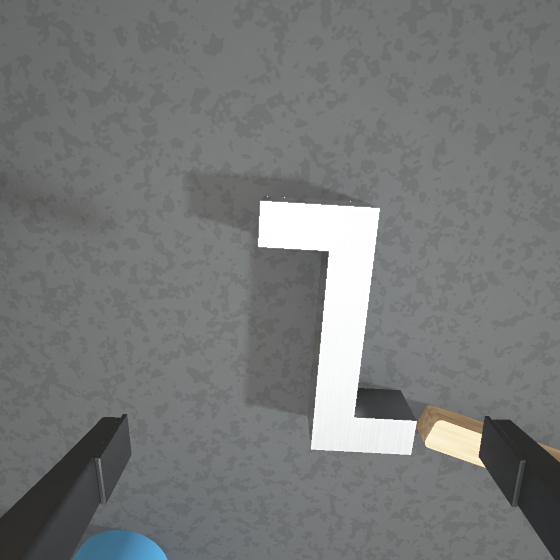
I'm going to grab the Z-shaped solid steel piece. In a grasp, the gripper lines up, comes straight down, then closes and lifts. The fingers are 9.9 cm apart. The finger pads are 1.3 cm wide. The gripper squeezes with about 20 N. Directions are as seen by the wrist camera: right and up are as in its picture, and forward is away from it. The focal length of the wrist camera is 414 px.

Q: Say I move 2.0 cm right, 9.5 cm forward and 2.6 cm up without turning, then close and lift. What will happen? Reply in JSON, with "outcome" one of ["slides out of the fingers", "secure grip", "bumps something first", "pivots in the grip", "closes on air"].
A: {"outcome": "secure grip"}

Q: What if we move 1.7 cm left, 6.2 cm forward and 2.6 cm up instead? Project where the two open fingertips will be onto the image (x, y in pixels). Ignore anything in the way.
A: [141, 320] and [370, 321]

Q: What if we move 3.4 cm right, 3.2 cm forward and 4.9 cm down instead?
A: [256, 537] and [531, 539]

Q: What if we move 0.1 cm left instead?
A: [125, 434] and [476, 436]
